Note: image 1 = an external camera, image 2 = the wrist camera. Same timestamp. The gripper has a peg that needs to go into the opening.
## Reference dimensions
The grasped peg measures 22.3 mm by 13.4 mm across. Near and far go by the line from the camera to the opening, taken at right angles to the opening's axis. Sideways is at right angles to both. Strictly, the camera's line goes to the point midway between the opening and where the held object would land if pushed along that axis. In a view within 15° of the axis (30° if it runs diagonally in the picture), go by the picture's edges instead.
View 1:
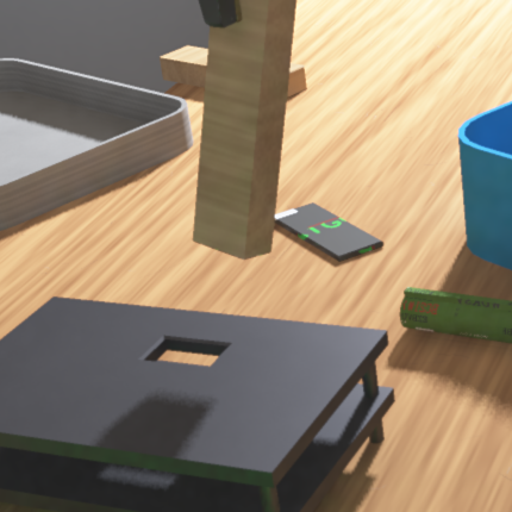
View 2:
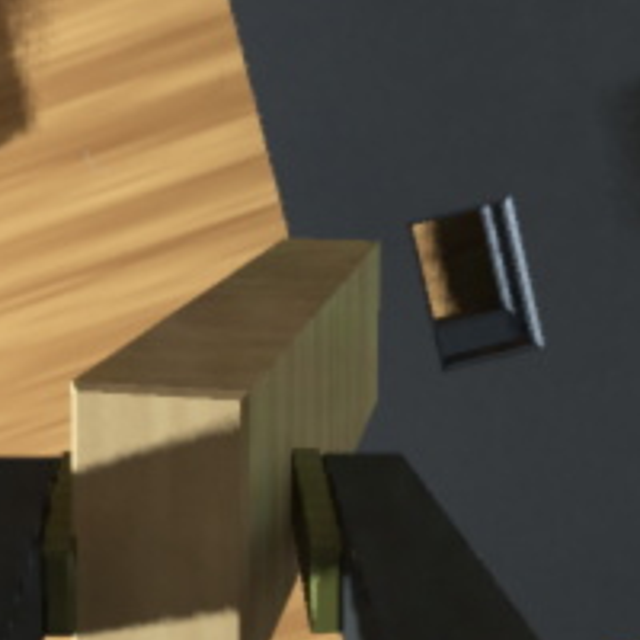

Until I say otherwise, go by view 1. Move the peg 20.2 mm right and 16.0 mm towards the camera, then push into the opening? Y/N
No. That move goes the wrong way. Swing the peg's rear end 14 degrees left and 5 degrees towards the camera, pivoting on its tip. Roll it 14 degrees counterclockwise, as seen from its rear end. Shift the peg 20.2 mm left and 16.0 mm towards the camera. Then push it straight in.
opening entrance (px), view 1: (185, 351)
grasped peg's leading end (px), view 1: (231, 247)
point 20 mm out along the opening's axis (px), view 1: (175, 295)
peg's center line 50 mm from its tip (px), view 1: (245, 94)
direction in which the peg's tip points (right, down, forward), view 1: [-0.11, 0.92, 0.36]
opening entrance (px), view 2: (476, 286)
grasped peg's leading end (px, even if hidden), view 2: (330, 318)
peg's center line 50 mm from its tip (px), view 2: (266, 399)
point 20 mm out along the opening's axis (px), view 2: (504, 321)
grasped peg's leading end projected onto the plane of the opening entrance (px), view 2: (314, 273)
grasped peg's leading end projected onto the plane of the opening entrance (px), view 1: (243, 318)
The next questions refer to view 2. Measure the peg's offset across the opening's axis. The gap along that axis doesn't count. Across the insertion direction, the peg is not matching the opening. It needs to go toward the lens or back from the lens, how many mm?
Back from the lens, 15.1 mm.
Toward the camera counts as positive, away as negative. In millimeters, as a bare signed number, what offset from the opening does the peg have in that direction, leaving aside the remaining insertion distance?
15.1
